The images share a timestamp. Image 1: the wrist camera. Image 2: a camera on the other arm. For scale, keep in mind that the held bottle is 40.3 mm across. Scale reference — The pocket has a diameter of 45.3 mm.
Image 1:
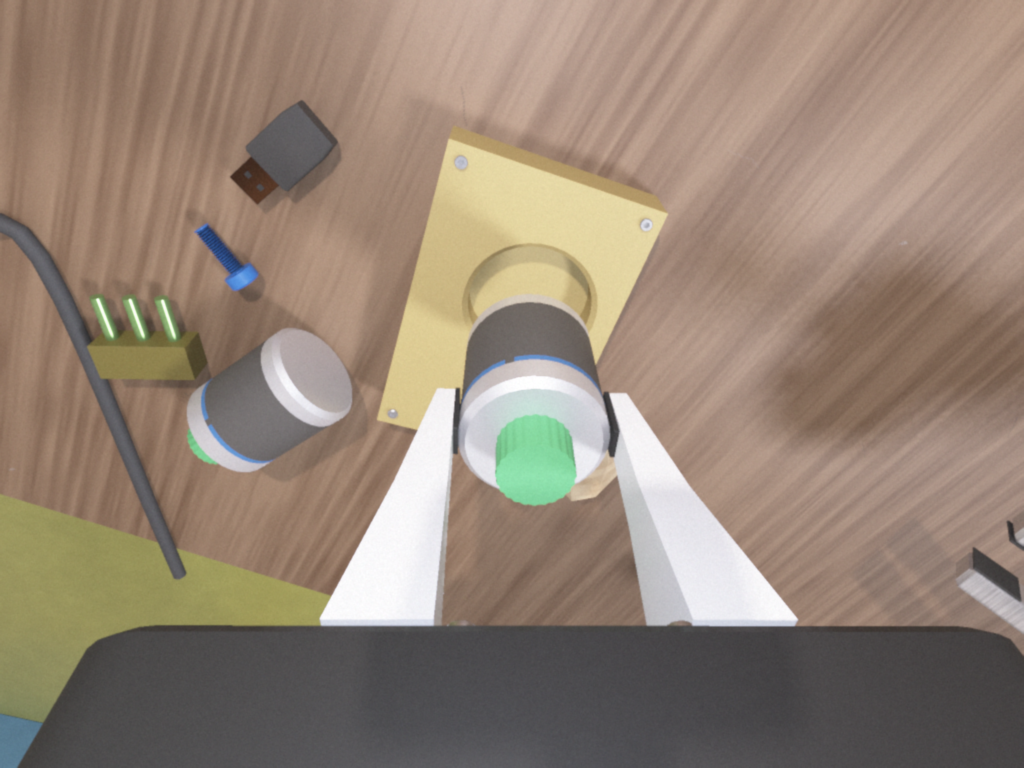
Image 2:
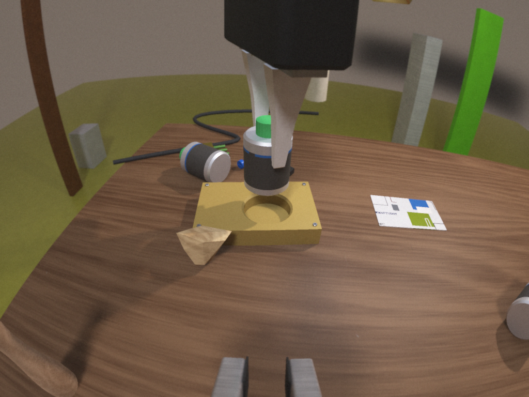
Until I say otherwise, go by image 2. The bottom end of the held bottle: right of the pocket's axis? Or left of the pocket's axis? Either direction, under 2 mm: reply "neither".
neither
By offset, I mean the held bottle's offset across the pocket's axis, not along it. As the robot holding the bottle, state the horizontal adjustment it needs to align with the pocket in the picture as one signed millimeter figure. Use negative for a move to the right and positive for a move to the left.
-1 mm
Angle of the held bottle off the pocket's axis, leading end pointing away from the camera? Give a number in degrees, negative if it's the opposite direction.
0
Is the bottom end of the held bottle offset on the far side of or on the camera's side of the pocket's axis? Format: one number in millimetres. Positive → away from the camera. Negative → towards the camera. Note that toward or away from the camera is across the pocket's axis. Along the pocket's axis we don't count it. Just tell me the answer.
1
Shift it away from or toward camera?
Toward
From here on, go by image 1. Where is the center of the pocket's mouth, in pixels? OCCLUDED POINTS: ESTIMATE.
(529, 308)
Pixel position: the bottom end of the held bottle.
(528, 347)
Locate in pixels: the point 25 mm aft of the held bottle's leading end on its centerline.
(531, 390)
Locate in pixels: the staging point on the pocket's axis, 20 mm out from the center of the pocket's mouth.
(531, 335)
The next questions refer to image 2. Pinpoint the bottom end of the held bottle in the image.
(266, 184)
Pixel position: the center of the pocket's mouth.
(267, 206)
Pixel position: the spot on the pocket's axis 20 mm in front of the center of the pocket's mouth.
(267, 189)
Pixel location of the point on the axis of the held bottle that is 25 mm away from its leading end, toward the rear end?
(267, 159)
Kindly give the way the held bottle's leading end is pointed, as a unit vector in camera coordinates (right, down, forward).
[-0.02, 0.79, 0.61]
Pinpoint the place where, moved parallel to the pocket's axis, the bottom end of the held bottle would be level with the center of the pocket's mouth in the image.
(265, 206)
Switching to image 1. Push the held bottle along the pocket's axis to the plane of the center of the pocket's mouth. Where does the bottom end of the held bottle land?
(526, 310)
